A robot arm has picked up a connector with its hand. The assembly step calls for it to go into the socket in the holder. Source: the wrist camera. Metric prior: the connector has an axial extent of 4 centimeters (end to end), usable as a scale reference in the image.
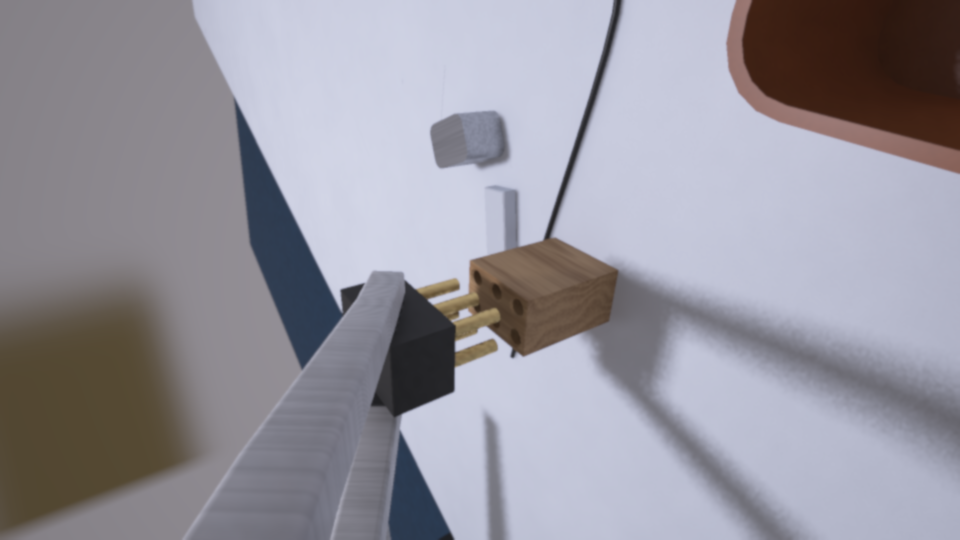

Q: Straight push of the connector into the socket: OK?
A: Yes. It's lined up and straight, so slide it straight in.
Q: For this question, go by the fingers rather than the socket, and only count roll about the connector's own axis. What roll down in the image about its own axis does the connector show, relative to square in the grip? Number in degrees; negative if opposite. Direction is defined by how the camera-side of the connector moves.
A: 0
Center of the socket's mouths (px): (494, 306)
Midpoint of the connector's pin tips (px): (474, 313)
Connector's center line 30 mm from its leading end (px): (396, 339)
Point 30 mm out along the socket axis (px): (420, 331)
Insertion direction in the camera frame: [0.82, -0.23, 0.52]
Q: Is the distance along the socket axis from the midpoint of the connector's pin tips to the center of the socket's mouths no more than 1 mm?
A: No
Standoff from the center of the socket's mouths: 8.5 mm
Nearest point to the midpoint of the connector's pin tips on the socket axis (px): (474, 313)
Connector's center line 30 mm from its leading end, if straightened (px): (396, 339)
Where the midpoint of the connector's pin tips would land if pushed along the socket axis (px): (494, 306)
